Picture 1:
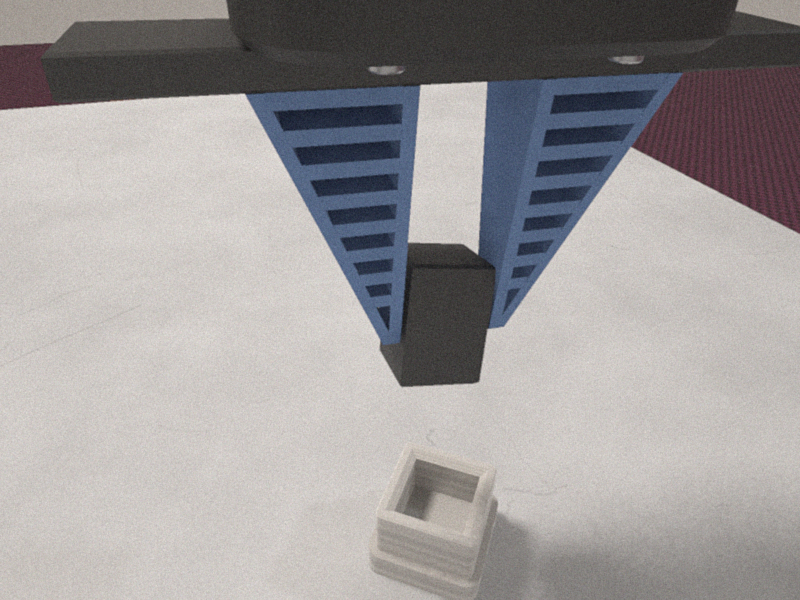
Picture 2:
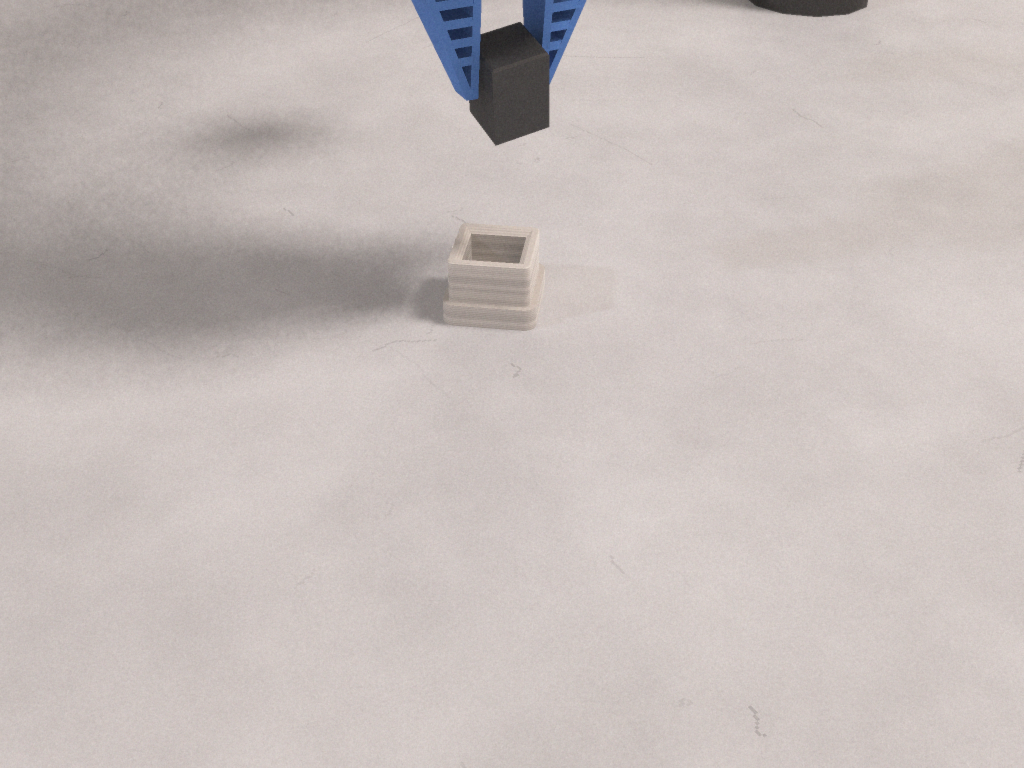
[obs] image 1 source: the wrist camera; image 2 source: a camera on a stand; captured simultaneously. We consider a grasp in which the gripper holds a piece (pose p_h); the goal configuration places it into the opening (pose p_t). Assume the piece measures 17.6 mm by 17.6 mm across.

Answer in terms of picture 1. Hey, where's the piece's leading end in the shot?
x=426, y=368
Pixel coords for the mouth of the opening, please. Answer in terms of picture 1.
x=438, y=489
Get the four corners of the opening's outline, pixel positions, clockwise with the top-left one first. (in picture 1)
x=416, y=454, x=480, y=472, x=464, y=528, x=394, y=506
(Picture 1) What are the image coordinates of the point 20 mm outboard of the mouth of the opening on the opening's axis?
x=443, y=436
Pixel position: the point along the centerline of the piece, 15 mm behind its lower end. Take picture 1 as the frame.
x=434, y=304
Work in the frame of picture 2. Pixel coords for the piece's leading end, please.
x=509, y=121
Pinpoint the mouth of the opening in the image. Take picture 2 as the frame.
x=494, y=244
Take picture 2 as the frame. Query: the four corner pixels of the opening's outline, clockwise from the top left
x=471, y=228, x=526, y=232, x=518, y=260, x=461, y=256
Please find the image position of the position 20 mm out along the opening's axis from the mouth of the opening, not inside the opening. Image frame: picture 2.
x=493, y=187
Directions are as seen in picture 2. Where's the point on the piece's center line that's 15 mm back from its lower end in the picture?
x=507, y=79
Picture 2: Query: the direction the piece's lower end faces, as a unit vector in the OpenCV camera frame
[0.03, 0.61, 0.79]
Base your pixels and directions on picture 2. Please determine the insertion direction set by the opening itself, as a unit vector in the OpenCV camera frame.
[0.00, 0.80, 0.60]
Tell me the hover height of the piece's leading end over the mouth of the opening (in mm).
41
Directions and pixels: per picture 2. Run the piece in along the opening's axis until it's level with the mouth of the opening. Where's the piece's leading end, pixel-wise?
x=510, y=243
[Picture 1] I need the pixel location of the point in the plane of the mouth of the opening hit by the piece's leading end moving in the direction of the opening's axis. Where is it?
x=419, y=487
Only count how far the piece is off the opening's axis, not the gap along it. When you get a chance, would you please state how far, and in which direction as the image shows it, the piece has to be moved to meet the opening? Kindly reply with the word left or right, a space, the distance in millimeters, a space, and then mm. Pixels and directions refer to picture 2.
left 5 mm
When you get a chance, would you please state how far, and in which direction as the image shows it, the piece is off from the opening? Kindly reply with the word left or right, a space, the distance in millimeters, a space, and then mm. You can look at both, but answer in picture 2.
right 5 mm
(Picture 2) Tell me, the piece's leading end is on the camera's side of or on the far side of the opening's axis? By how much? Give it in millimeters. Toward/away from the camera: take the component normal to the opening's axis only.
1 mm to the far side
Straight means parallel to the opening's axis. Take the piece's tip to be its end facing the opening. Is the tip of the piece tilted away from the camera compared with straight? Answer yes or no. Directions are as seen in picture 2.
yes
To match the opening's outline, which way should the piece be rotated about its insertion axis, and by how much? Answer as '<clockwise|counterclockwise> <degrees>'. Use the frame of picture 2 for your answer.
clockwise 34
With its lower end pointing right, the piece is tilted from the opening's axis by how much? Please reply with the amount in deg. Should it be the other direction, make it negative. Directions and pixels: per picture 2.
+1
